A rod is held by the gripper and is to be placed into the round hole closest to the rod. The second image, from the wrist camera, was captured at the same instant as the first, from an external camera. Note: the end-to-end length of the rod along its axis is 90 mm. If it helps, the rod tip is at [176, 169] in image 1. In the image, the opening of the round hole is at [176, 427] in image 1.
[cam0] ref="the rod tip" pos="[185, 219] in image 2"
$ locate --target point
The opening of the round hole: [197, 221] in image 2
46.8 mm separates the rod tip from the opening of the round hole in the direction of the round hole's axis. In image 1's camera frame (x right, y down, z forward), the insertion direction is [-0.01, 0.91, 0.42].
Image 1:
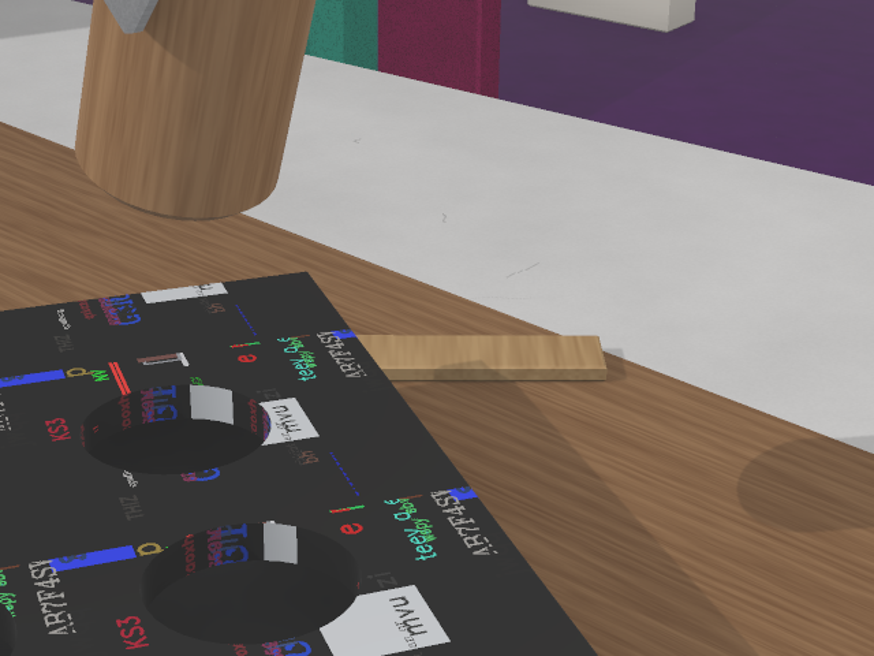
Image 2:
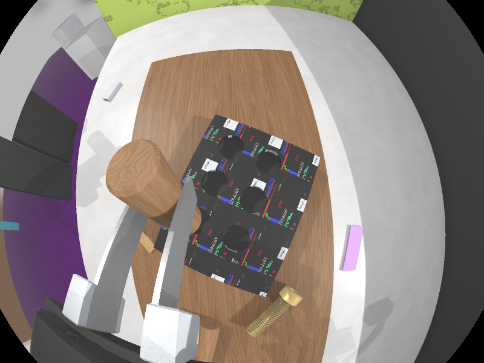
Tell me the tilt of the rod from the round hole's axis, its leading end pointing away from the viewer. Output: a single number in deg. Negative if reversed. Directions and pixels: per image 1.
14

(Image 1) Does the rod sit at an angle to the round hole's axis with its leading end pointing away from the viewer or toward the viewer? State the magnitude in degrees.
away, 14°

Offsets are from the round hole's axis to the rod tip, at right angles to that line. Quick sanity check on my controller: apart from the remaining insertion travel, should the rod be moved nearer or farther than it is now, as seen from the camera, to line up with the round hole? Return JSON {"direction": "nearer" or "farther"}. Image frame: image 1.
{"direction": "farther"}
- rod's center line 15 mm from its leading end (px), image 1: [190, 86]
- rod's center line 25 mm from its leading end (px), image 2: [175, 210]
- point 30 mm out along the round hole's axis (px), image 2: [190, 222]

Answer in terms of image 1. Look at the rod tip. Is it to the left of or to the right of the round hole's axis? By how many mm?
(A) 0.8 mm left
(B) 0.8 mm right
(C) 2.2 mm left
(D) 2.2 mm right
D

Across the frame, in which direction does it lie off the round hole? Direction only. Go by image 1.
right
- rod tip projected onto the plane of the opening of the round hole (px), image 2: [197, 217]
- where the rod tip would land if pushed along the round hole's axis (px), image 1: [190, 435]

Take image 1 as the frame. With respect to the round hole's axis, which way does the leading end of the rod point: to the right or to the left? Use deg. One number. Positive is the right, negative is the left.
-10

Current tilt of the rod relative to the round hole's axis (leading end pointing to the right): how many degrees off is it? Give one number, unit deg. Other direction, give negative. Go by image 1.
-10
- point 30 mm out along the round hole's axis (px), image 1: [166, 262]
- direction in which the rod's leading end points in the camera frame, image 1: [-0.23, 0.78, 0.58]
